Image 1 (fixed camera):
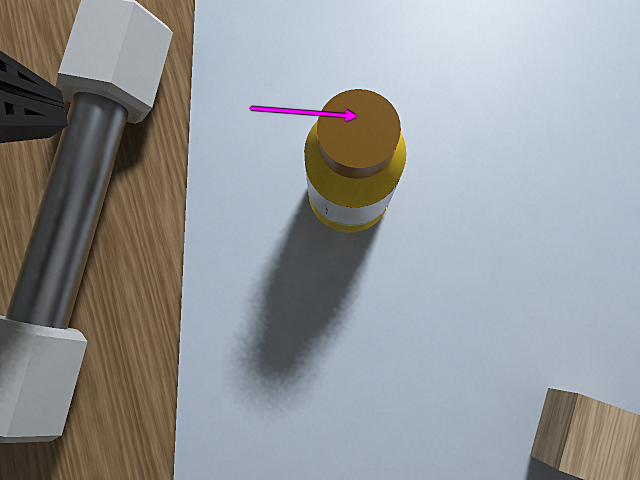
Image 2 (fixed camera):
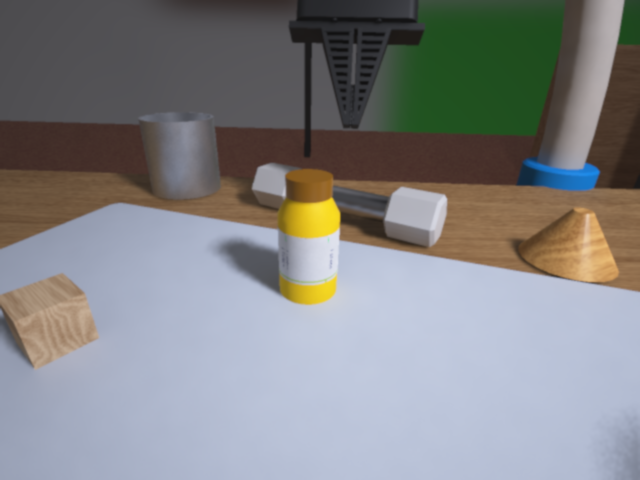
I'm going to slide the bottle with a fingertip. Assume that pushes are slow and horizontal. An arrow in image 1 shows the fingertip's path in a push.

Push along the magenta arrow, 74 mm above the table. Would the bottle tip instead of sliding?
Yes
